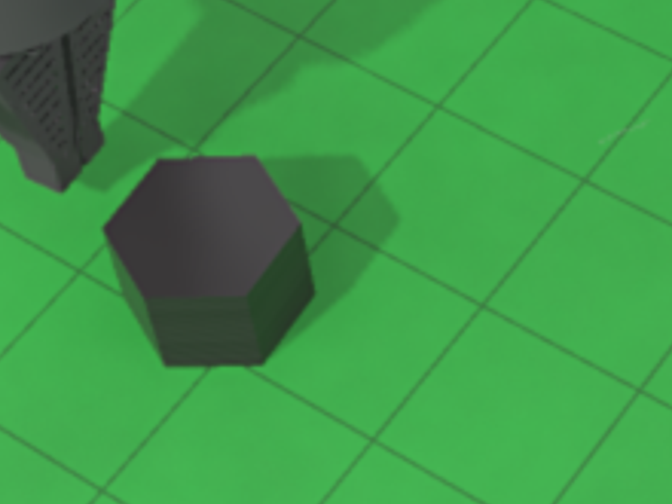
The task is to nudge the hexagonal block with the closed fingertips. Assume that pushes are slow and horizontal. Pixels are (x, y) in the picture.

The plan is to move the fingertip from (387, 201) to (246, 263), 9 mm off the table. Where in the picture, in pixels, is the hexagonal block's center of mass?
(210, 261)

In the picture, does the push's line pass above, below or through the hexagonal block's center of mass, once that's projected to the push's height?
Through it

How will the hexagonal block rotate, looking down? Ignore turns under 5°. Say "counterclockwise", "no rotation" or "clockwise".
no rotation
